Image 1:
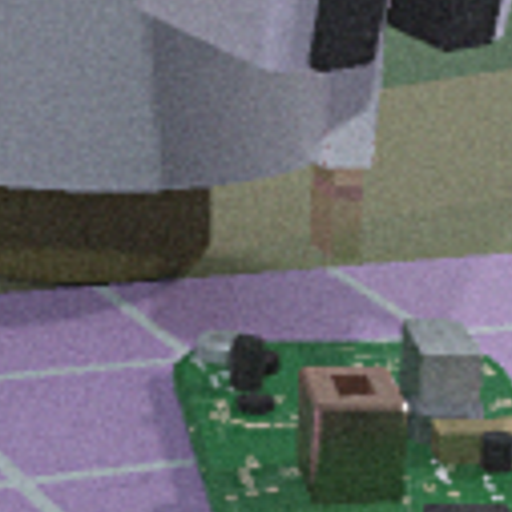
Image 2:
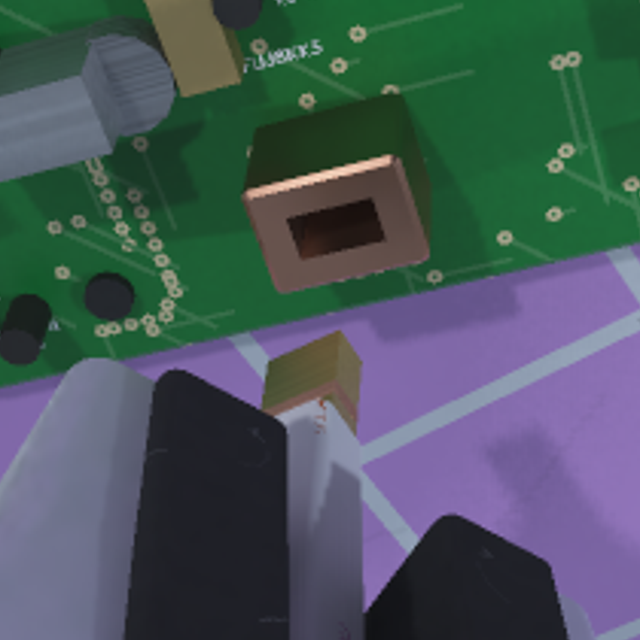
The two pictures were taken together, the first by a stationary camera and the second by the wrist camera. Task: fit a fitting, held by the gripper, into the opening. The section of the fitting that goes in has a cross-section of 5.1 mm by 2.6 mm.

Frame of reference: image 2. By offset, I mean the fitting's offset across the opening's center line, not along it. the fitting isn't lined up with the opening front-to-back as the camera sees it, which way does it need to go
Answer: forward, toward the camera
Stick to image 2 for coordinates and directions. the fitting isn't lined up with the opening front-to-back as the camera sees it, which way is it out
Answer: back, away from the camera
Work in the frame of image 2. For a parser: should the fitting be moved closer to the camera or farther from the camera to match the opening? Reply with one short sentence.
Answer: It should be moved closer to the camera.
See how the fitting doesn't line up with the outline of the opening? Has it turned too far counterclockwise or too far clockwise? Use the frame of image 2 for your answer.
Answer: counterclockwise
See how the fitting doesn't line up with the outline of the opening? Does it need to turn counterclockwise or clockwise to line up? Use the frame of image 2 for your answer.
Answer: clockwise
